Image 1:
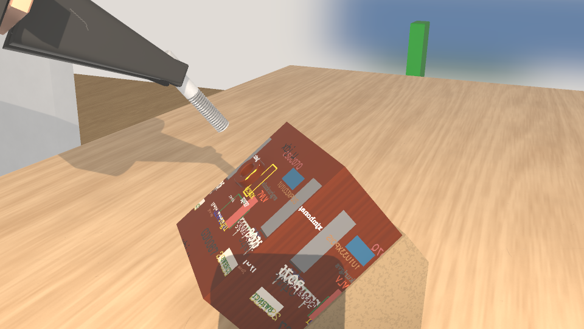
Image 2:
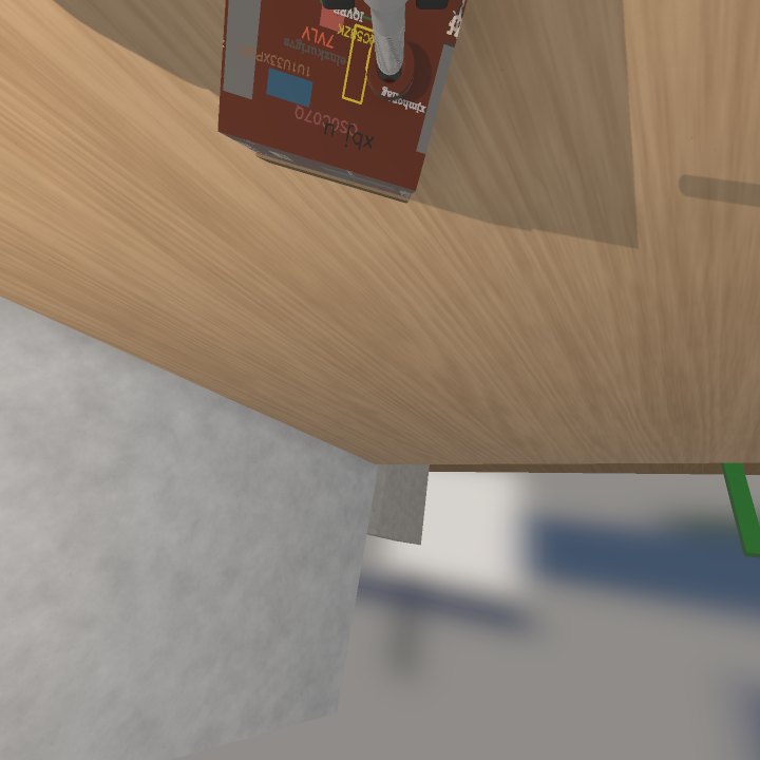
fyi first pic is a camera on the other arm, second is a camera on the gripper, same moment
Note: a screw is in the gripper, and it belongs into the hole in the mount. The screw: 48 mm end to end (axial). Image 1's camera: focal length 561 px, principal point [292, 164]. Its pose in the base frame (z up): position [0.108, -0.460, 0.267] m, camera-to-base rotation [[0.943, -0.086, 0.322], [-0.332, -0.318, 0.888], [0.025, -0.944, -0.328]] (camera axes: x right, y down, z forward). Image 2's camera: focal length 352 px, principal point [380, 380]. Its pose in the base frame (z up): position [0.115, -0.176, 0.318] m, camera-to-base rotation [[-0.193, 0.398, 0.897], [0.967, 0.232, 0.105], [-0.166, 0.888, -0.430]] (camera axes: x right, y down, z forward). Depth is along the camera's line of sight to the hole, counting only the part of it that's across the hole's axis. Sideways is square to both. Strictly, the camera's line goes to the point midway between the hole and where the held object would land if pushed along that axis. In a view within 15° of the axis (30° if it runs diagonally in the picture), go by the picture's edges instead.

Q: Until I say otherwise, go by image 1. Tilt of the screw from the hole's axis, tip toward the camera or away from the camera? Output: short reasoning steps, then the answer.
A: Tip at [223, 127]
20 mm back along its center line: [198, 99]
If it were straight, that would be at [197, 99]
The difference has a component of 0.5 px toward the camera
At about 0.56 px/mm, that's 0.5 / 0.56 = 0.9 mm
Its tail end leans asin(0.9 / 20) = 3° that way, so its tip points away from the camera
Answer: Away
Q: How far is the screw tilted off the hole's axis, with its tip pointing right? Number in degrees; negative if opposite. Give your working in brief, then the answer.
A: Tip at [223, 127]
20 mm back along its center line: [198, 99]
If it were straight, that would be at [197, 99]
The difference has a component of 0.4 px right
At about 2.0 px/mm, that's 0.4 / 2.0 = 0.2 mm
Its tail end leans asin(0.2 / 20) = 1° that way, so its tip points left
Answer: -1
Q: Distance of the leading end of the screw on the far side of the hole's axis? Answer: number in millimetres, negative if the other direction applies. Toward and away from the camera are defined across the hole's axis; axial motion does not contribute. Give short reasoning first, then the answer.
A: Image 1: tip at [223, 127], hole at [246, 169]
Image 2: tip at [390, 58], hole at [390, 65]
Let g be the gap along the axis, d the offset away from image 1's camera, and s the offset to the right in image 1
s ≈ 6.5 mm
In image 1 it looks 24.0 mm out along the axis: 0.91 g + 0.41 d = 24.0
In image 2 it looks -0.3 mm across the axis (right is positive): 0.99 d - 0.15 s = -0.3
Solving: g = 26.1 mm, d = 0.7 mm
Answer: 0.7
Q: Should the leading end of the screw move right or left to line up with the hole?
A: Left
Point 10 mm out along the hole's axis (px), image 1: [234, 157]
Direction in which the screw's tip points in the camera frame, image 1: [0.57, 0.65, 0.49]
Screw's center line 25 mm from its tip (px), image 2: [388, 13]
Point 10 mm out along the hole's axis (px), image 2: [391, 53]
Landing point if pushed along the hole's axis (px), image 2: [388, 88]
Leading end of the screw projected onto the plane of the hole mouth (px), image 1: [255, 160]
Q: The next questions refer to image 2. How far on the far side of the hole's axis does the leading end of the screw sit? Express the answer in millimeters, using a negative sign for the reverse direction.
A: -6.5
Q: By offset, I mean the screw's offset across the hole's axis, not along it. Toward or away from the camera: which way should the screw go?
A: Away from the camera
